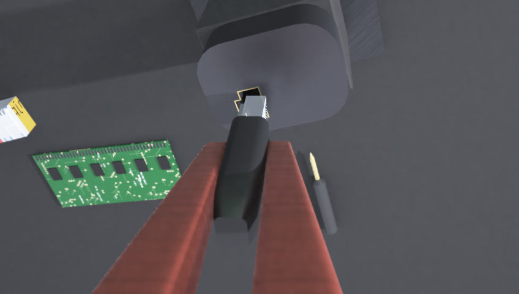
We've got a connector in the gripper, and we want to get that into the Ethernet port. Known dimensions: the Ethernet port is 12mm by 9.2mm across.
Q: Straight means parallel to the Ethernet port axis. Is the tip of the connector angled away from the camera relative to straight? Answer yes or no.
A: no
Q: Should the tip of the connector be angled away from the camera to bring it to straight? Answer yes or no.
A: yes
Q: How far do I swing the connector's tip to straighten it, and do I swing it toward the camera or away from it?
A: 2.1°, away from the camera
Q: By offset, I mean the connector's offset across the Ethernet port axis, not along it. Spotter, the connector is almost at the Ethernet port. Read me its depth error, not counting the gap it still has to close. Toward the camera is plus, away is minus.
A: +0.7 mm
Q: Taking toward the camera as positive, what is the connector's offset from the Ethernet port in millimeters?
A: 0.7 mm
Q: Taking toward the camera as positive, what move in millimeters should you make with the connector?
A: -0.7 mm
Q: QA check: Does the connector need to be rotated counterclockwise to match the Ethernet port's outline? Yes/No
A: Yes
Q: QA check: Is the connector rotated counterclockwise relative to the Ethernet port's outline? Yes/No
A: No
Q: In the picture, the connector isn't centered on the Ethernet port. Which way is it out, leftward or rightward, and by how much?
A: Rightward, 1.6 mm
